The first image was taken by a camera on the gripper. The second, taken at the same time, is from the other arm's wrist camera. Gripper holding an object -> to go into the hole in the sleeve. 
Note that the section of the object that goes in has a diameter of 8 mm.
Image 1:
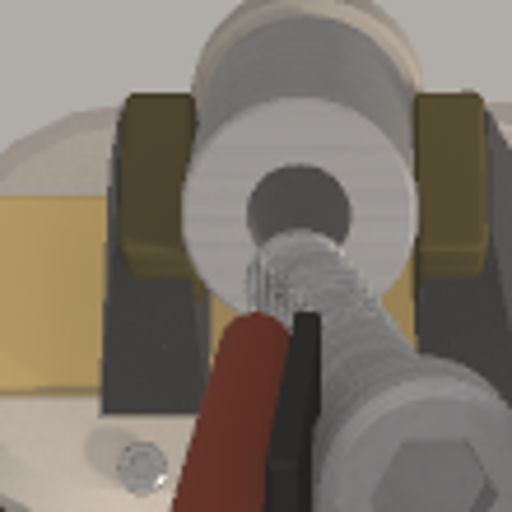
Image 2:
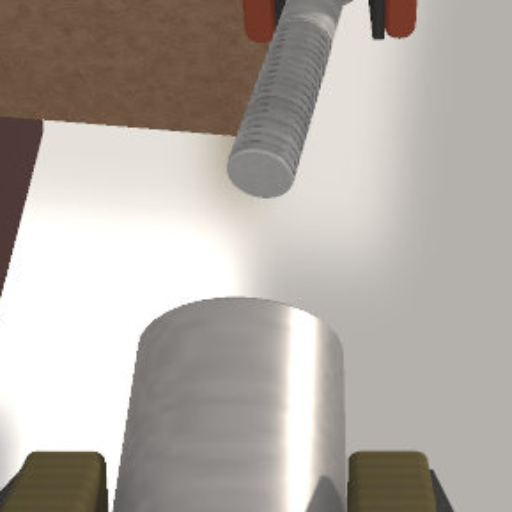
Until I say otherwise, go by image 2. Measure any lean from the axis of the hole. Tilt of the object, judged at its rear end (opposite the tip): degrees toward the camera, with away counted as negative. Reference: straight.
-3°

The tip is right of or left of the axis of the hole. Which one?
Right

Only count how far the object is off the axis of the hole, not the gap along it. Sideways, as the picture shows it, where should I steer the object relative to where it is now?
Further left

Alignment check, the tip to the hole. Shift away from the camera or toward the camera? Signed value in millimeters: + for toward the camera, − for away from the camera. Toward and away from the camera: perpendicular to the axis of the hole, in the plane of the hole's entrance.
2.0

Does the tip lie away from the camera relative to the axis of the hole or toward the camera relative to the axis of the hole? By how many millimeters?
Away, 2.0 mm

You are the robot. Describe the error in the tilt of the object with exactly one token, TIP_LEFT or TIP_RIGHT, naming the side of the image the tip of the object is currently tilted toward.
TIP_LEFT

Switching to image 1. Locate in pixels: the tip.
x=297, y=282

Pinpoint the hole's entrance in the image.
x=298, y=215

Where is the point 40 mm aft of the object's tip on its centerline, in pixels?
x=406, y=453

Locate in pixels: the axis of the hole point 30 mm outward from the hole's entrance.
x=287, y=342

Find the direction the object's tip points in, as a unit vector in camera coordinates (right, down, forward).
[-0.17, 0.01, 0.99]

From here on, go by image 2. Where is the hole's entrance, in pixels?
x=241, y=351

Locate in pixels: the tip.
x=259, y=175

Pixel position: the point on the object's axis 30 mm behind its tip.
x=309, y=21

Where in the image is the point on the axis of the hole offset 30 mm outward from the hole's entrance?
x=256, y=119

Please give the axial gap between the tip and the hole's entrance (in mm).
23.2 mm

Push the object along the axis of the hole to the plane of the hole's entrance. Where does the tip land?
x=248, y=362

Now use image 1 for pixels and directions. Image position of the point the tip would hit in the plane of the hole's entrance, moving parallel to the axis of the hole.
x=304, y=190
